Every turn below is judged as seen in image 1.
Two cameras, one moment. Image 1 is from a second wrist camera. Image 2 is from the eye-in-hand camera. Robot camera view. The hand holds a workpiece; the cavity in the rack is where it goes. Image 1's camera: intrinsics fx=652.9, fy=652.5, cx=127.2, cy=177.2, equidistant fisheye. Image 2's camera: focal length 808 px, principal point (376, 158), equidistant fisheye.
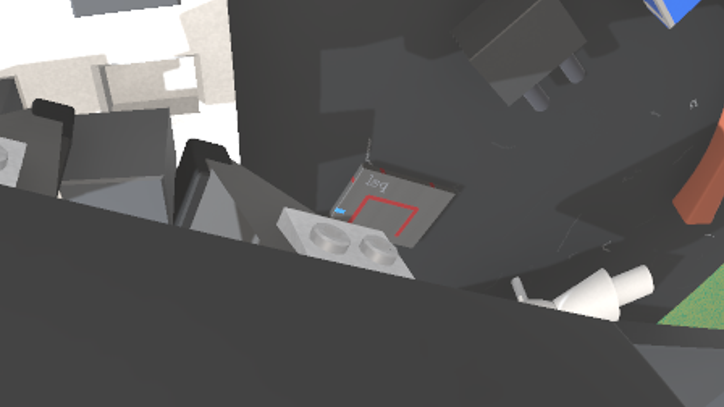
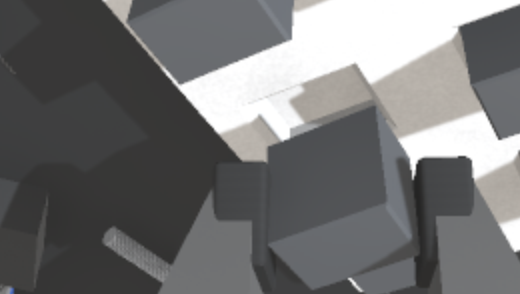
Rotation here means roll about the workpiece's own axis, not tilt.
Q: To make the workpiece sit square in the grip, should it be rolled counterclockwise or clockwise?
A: Clockwise
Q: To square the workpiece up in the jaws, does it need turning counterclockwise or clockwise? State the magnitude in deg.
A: 25° clockwise
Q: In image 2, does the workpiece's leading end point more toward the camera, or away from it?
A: Away
